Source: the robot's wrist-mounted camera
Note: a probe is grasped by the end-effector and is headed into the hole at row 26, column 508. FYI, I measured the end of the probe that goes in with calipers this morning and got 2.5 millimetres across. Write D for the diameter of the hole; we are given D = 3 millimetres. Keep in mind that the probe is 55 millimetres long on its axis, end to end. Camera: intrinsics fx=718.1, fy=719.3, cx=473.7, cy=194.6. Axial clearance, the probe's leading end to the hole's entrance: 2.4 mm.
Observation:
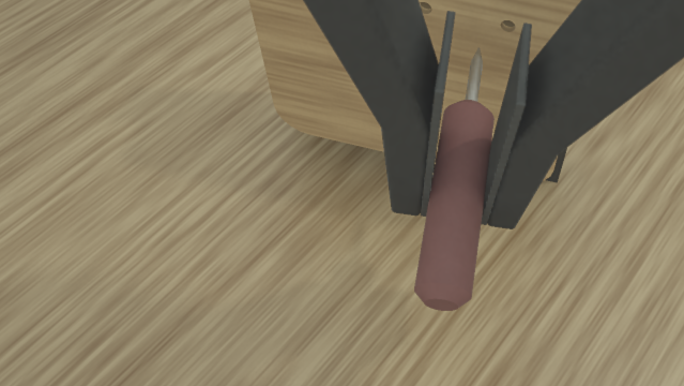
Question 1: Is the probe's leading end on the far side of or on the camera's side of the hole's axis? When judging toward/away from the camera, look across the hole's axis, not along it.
far side
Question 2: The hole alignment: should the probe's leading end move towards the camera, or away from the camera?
towards
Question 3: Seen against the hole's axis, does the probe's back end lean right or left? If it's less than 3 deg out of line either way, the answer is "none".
right
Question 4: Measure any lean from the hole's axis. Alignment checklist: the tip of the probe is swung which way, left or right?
left
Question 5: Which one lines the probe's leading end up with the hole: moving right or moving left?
right
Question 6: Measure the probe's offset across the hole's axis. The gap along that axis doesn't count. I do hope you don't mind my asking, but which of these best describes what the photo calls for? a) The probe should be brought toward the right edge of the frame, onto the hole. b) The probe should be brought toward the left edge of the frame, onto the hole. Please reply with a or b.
a
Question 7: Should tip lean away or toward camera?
away
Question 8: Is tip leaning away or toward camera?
toward
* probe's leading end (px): (479, 48)
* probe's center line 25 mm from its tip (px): (463, 153)
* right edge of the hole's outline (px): (515, 28)
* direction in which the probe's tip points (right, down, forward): [0.12, -0.88, 0.47]
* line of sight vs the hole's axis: 42 deg
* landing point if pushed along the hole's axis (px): (481, 40)
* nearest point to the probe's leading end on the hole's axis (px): (505, 34)
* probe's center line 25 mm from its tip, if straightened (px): (448, 141)
